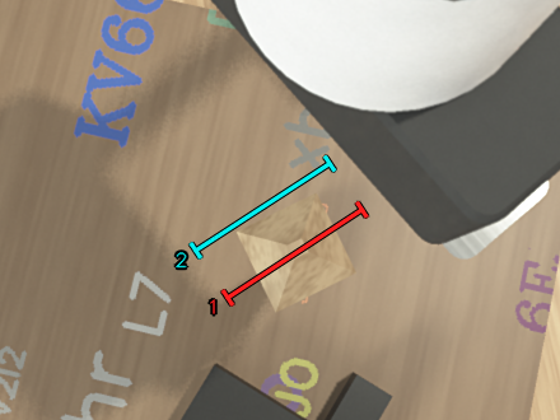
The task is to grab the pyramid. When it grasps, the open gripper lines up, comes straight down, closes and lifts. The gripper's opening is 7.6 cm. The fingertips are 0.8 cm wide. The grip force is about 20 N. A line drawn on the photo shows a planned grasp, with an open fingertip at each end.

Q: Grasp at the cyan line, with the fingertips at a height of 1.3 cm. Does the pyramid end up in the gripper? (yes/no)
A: no
